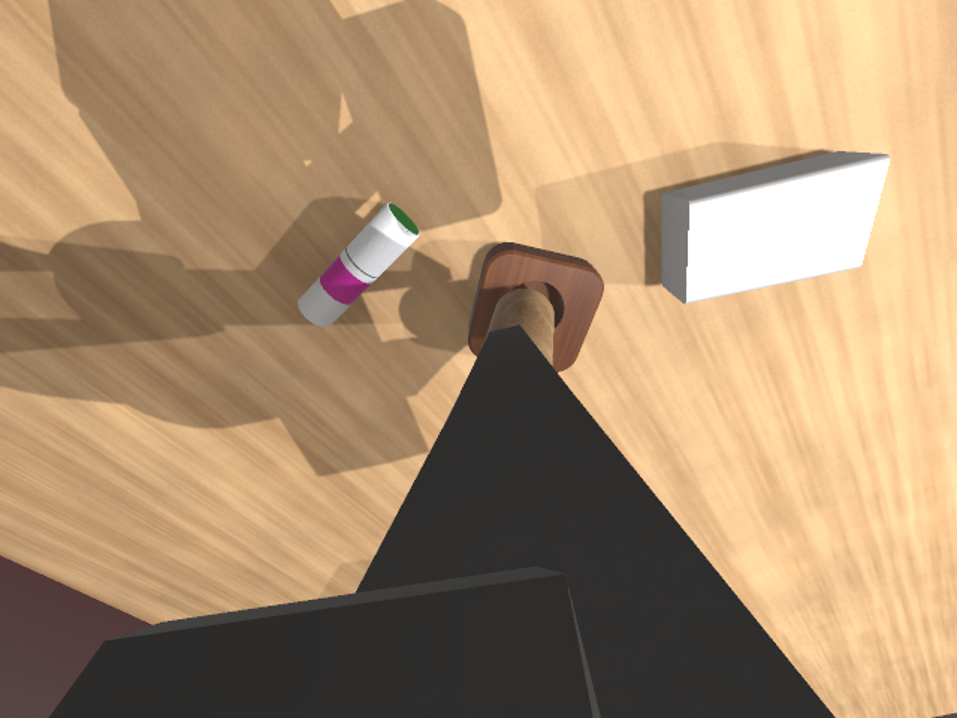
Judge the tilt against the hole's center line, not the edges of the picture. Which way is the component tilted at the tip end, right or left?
Right
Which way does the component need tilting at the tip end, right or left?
Left
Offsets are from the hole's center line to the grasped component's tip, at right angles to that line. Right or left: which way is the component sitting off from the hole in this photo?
left
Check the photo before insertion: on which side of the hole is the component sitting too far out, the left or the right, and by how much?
The left, 3.7 mm
